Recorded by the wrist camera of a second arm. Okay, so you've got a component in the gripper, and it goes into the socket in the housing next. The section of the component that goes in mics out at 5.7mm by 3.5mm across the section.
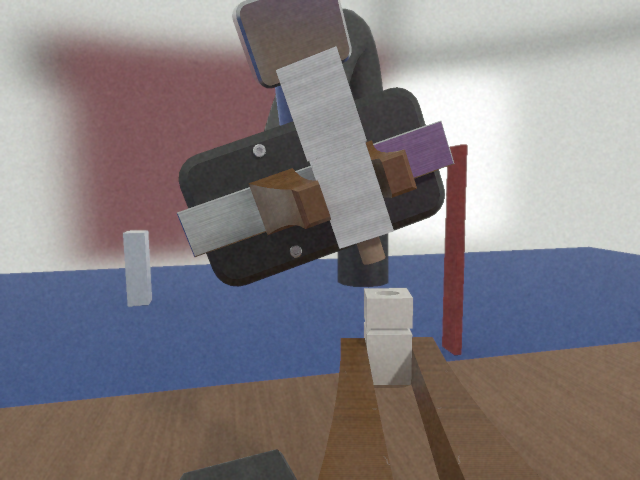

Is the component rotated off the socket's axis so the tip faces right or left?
right
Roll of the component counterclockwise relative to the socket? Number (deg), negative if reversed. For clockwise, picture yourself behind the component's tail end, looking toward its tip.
-4.8
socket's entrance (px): x=387, y=293
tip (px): x=374, y=261
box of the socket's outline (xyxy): [375, 290, 399, 295]
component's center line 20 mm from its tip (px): x=348, y=183
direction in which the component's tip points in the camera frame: [0.33, 0.93, 0.16]
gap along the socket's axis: 8.3 mm
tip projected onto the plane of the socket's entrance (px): x=374, y=293
